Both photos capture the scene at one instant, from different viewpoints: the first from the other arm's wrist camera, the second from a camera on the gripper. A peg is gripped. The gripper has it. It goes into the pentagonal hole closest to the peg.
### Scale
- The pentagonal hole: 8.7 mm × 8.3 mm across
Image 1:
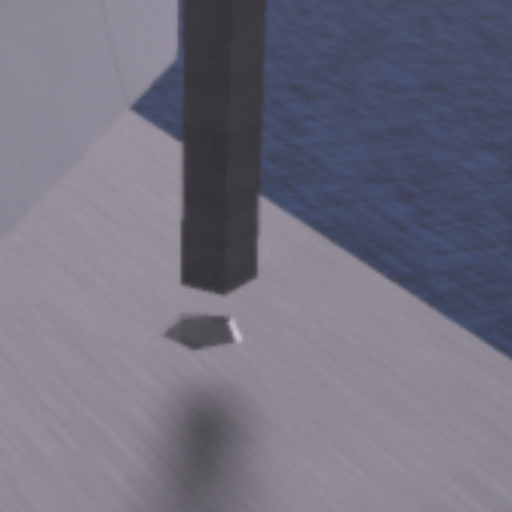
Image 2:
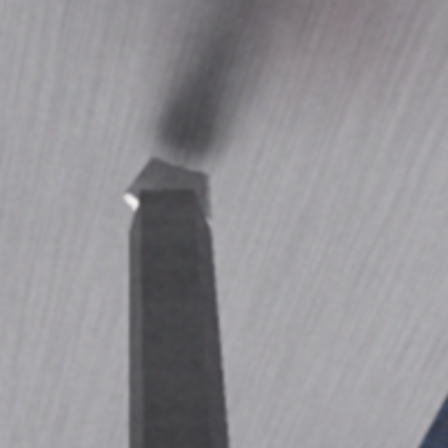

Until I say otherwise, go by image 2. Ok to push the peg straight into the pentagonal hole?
No. Tilt the peg's back end 6.7° left and 5.3° farther from the camera, pivoting on its tip. Roll it 18.0° clockwise, as seen from its back end. Shift the peg 0.3 cm farther from the camera. Then guide it straight in.
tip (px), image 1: [216, 274]
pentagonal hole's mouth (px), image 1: [200, 330]
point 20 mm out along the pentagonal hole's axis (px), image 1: [212, 162]
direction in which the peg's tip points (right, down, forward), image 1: [-0.06, 0.92, 0.38]
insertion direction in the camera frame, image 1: [-0.09, 0.97, 0.24]
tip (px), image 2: [169, 220]
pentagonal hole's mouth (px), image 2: [171, 197]
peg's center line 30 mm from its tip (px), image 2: [177, 407]
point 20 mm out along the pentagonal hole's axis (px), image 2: [148, 316]
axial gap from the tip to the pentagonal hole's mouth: 0.8 cm
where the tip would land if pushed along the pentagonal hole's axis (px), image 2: [177, 177]
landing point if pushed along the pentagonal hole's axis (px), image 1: [212, 339]
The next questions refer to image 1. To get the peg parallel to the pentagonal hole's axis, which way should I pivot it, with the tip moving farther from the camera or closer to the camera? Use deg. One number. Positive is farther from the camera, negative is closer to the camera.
-8.2
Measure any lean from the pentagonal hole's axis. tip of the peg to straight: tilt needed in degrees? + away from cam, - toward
-8.2°
